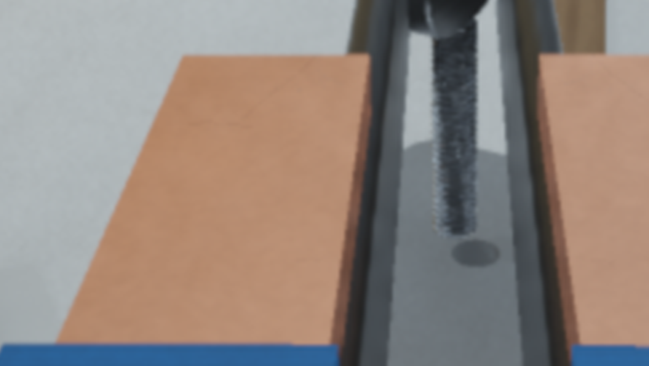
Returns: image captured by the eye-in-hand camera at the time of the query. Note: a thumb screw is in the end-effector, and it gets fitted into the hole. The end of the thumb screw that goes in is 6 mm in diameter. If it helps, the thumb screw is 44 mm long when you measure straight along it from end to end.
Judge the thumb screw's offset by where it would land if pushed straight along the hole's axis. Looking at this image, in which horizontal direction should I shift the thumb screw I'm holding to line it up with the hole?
To the right.
